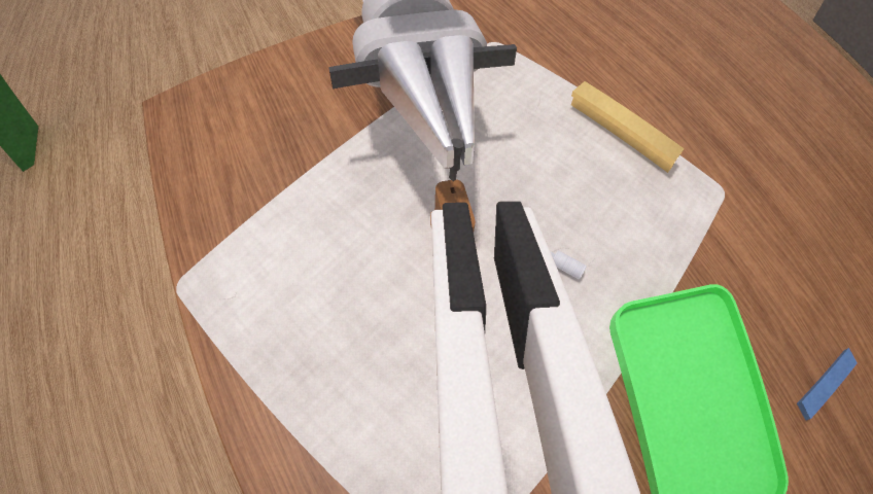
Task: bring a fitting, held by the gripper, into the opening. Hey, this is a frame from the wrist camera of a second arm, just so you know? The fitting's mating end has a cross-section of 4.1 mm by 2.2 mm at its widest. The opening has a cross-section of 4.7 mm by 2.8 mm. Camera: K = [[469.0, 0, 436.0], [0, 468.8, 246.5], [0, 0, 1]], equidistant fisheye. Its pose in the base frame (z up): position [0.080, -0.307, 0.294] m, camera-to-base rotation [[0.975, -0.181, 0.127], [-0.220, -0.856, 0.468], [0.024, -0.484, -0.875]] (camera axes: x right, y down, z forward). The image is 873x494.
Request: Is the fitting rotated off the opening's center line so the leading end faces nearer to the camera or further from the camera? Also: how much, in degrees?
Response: 1° nearer
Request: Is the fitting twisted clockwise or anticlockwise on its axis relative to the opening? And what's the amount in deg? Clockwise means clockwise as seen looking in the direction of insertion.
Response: Hard to tell from this view: probably between 20° anticlockwise and 67° anticlockwise. I'd look again from closer, or from another side.
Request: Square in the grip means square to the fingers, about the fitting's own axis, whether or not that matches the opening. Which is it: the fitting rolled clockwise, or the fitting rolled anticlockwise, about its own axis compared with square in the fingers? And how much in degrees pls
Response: Unclear from this view: probably between 7° clockwise and 39° anticlockwise. A closer look or another angle would help.
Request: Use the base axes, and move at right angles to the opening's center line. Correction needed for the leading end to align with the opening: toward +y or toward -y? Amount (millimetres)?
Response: 2.3 mm -y
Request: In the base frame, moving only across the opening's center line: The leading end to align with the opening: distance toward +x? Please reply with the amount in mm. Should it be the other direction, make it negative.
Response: 0.2
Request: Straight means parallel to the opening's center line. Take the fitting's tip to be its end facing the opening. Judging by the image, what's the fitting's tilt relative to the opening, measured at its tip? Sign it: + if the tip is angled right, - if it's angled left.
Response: -2°
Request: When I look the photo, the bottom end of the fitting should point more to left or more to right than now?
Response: right
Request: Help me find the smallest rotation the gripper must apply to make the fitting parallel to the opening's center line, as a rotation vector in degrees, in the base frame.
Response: [0, -2, 0]
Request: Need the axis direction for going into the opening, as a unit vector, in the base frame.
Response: [0.00, 0.00, -1.00]
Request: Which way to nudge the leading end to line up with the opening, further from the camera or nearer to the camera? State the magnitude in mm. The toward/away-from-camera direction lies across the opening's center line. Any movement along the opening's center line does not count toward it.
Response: 2.2 mm nearer
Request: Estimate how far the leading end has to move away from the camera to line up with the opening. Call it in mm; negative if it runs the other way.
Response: -2.2
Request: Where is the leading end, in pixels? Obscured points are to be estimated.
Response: (452, 179)
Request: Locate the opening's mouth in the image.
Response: (452, 190)
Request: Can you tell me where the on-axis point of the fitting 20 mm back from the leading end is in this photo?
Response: (455, 158)
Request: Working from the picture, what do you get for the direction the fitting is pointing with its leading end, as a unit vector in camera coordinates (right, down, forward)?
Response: [-0.06, 0.49, 0.87]
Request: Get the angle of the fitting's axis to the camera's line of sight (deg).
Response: 38
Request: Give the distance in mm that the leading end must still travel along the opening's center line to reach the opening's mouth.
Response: 9.0 mm
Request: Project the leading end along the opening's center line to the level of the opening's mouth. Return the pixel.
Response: (451, 187)
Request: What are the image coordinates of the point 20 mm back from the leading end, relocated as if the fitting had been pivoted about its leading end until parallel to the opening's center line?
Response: (454, 158)
